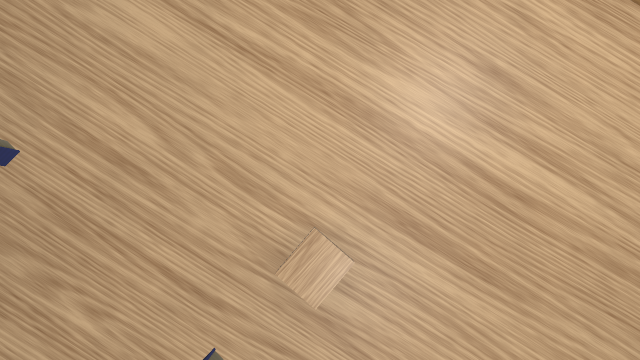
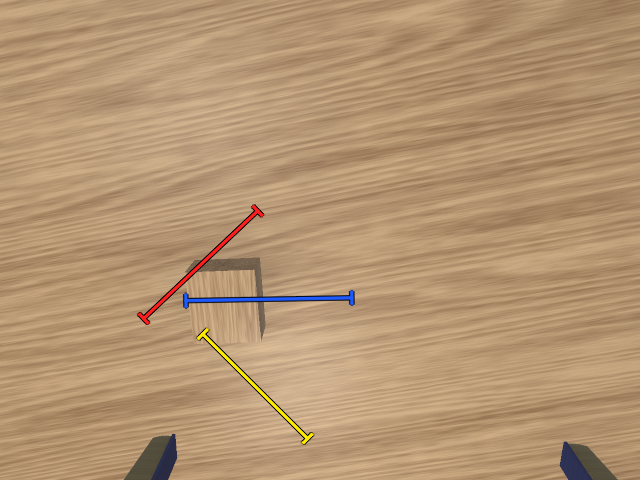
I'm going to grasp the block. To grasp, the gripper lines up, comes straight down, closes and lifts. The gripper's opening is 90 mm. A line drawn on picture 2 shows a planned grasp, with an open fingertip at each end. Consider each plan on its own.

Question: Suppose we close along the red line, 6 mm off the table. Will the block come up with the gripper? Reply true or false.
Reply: false

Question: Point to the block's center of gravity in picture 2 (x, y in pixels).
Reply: [227, 300]

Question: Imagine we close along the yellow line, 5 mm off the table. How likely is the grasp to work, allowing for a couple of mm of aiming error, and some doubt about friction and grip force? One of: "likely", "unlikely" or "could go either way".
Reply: unlikely
